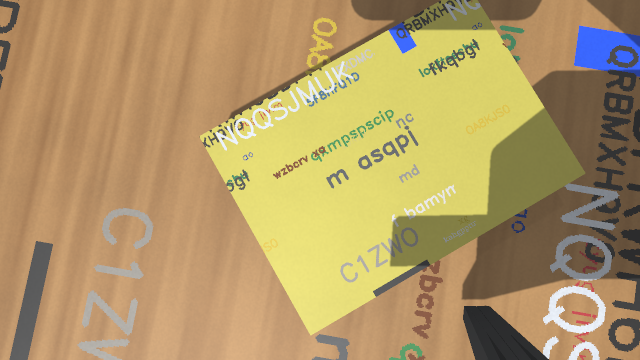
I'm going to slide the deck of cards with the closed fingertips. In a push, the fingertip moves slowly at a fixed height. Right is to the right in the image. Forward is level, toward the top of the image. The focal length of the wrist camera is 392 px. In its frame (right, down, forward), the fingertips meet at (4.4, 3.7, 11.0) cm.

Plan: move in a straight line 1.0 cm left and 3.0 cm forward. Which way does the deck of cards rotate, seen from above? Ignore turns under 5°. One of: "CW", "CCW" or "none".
CCW

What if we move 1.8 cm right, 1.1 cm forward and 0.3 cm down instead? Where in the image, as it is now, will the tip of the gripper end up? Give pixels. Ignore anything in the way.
(532, 271)

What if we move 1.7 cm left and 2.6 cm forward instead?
(413, 219)

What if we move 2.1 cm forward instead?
(473, 235)
